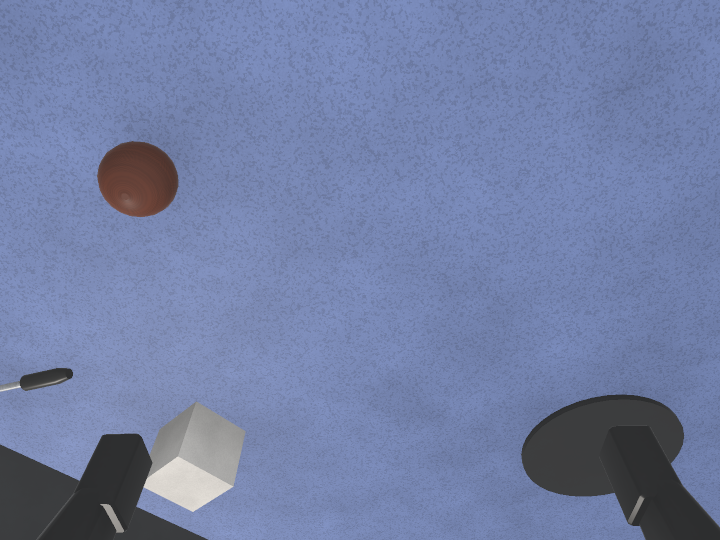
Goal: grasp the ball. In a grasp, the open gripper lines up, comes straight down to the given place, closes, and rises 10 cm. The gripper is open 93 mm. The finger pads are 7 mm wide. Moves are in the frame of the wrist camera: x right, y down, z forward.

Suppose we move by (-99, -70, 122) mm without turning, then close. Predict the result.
It's held firmly, and lifts cleanly.
